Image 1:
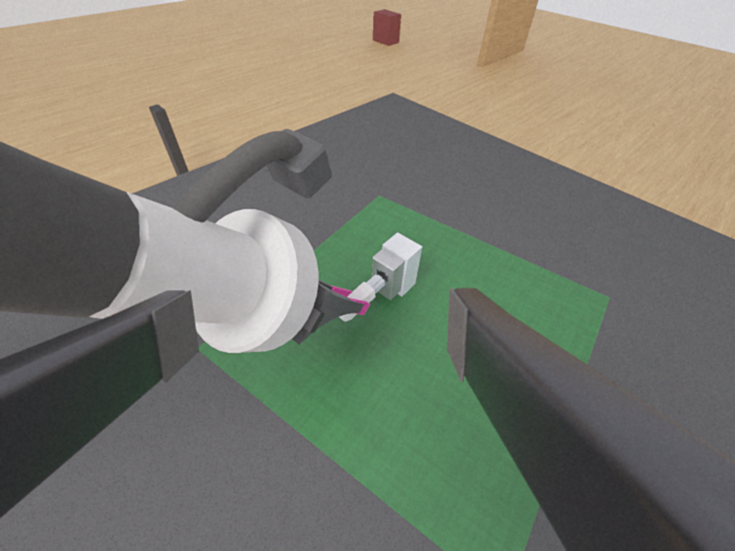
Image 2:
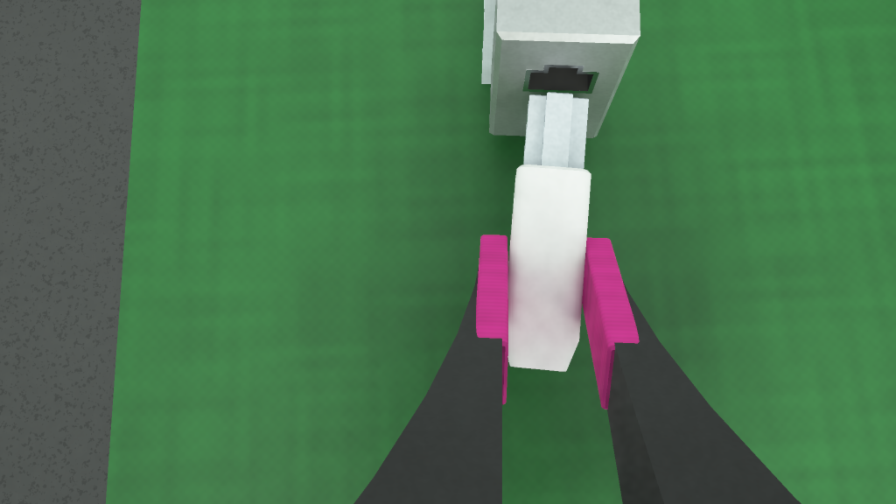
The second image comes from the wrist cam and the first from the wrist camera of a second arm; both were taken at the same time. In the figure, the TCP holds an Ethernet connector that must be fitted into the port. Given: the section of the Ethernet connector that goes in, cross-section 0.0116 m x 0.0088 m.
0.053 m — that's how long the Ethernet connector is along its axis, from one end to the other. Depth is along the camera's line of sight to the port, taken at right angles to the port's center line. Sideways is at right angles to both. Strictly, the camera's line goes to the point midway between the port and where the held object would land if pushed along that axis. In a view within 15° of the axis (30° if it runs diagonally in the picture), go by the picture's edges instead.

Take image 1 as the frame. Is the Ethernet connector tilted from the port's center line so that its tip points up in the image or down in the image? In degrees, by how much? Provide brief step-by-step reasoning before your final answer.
Tip at [380, 279]
20 mm back along its center line: [366, 292]
If it were straight, that would be at [366, 291]
The difference has a component of 0.4 px down in the image
At about 1.07 px/mm, that's 0.4 / 1.07 = 0.4 mm
Its tail end leans asin(0.4 / 20) = 1° that way, so its tip points up in the image
Final answer: Up, 1°
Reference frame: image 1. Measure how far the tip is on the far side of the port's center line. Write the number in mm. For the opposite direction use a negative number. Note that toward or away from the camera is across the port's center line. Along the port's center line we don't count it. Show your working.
Image 1: tip at [380, 279], port at [382, 275]
Image 2: tip at [557, 101], port at [559, 81]
Let g be the gap along the axis, d the offset away from image 1's camera, and s the offset downward in image 1
s ≈ 1.4 mm
In image 1 it looks 3.8 mm out along the axis: 0.84 g + 0.55 d = 3.8
In image 2 it looks -0.4 mm across the axis (right is positive): -0.56 d + 0.83 s = -0.4
Solving: g = 2.7 mm, d = 2.8 mm
Final answer: +2.8
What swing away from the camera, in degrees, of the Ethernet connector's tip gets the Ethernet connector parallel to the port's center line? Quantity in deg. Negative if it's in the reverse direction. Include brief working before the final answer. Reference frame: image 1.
If it were straight, the Ethernet connector would be seen about 58° from end-on
It's seen about 66° from end-on
Its tail end leans 66 - 58 = 8° away from the camera, so its tip points towards the camera
Final answer: +8
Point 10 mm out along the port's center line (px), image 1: [375, 281]
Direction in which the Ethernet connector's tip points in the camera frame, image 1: [0.69, -0.61, 0.39]
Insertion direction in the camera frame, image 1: [0.65, -0.55, 0.52]
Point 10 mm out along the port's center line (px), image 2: [559, 128]
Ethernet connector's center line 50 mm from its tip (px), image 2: [538, 351]
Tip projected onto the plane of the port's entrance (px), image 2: [557, 89]
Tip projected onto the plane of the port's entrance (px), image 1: [382, 277]
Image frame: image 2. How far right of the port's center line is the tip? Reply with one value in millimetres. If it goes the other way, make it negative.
-0.4
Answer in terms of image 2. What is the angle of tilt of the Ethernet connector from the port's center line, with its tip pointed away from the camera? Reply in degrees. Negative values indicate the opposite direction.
-8
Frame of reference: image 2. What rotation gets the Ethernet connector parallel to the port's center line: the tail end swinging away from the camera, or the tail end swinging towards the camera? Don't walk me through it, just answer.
Towards
